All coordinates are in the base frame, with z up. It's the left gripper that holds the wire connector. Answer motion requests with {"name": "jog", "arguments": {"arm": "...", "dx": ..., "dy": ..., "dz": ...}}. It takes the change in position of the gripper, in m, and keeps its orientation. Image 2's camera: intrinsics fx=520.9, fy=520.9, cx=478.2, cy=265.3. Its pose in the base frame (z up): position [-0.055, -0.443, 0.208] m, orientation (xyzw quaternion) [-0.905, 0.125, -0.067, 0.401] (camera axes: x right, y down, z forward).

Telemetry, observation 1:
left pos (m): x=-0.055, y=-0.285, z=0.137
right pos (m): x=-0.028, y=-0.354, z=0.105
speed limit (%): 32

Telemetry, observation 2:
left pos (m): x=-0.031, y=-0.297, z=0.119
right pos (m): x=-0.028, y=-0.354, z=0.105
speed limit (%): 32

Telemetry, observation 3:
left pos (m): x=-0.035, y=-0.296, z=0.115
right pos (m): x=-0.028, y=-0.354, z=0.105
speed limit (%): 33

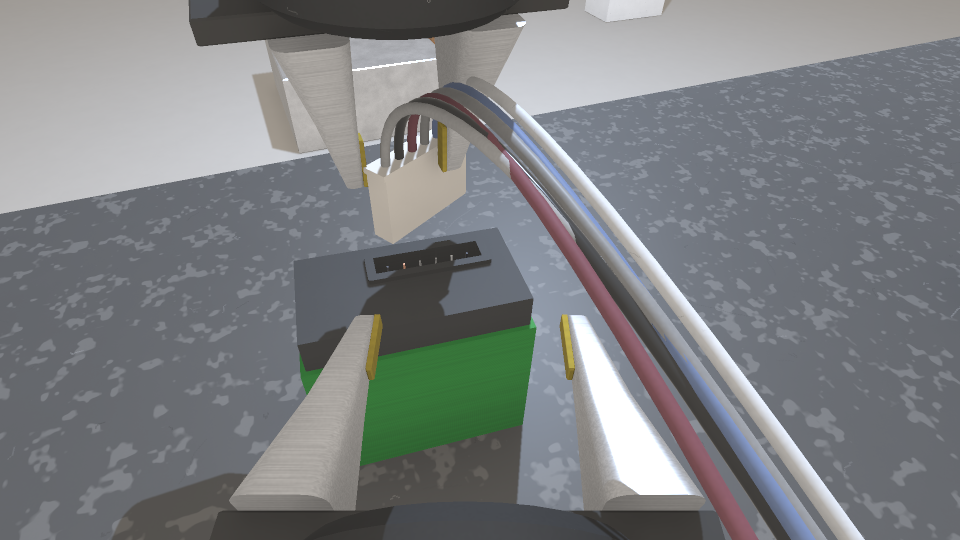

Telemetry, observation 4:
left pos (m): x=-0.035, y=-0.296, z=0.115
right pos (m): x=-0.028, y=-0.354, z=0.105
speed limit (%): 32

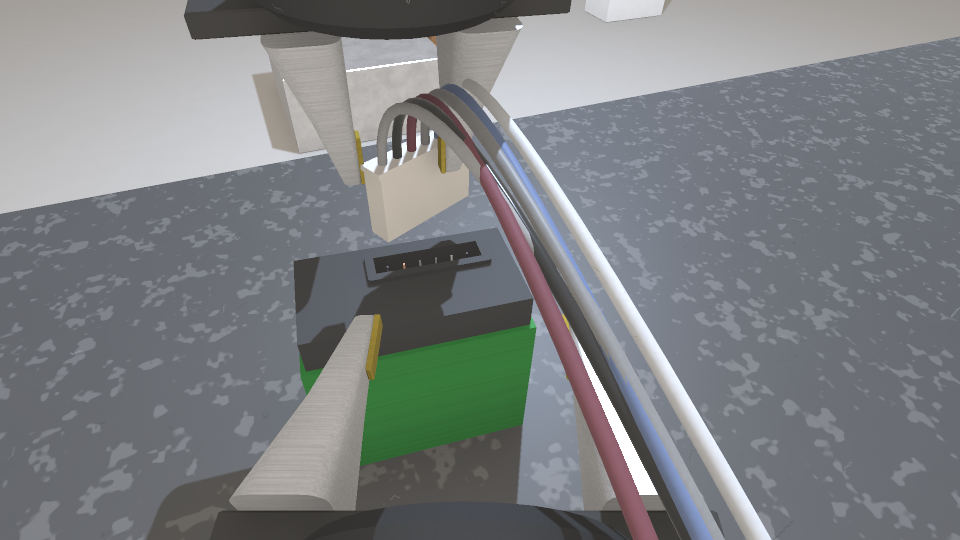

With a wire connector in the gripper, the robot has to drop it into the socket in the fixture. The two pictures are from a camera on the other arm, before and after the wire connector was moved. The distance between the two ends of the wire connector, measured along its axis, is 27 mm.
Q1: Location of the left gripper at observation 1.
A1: x=-0.055, y=-0.285, z=0.137
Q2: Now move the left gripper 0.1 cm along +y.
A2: {"name": "jog", "arguments": {"arm": "left", "dx": 0.000, "dy": 0.001, "dz": 0.000}}
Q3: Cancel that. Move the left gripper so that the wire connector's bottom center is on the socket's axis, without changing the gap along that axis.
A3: {"name": "jog", "arguments": {"arm": "left", "dx": 0.000, "dy": -0.007, "dz": 0.000}}
